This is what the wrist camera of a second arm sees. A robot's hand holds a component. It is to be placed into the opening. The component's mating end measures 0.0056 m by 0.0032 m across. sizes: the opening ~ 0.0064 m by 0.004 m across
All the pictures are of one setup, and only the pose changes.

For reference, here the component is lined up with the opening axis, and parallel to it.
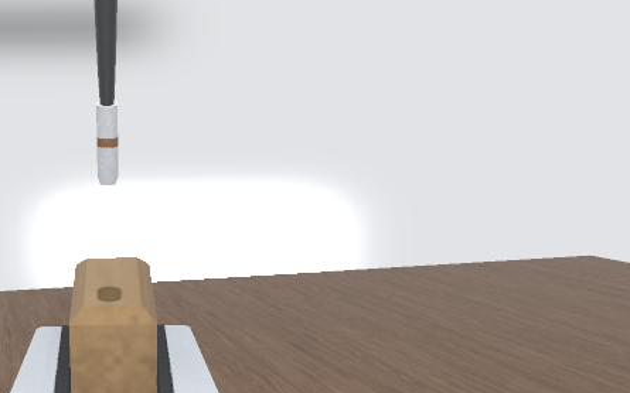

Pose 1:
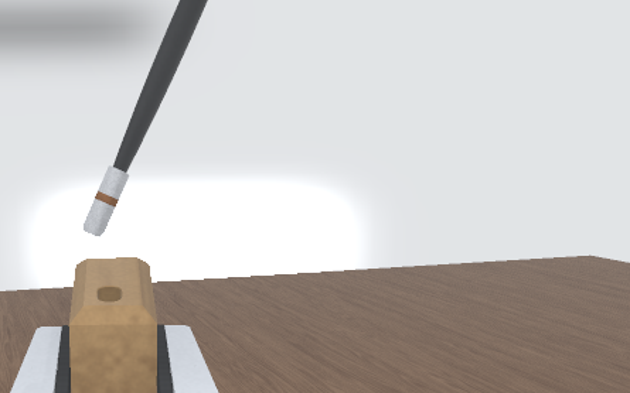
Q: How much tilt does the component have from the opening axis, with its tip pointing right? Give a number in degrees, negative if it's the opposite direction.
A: -25
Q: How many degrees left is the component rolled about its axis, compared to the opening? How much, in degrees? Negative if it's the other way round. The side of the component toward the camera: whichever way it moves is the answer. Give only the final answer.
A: 23
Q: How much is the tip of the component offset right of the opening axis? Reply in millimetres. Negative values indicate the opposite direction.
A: -2.9
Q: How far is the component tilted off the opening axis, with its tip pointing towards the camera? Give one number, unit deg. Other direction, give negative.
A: 17
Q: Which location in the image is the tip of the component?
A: (91, 233)
